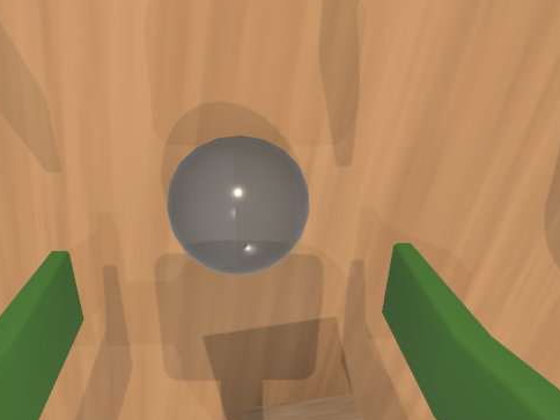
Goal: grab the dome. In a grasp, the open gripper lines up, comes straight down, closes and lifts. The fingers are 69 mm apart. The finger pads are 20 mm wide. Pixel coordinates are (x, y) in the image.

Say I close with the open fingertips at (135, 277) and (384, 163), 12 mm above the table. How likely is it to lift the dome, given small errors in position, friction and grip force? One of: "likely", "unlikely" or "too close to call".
too close to call
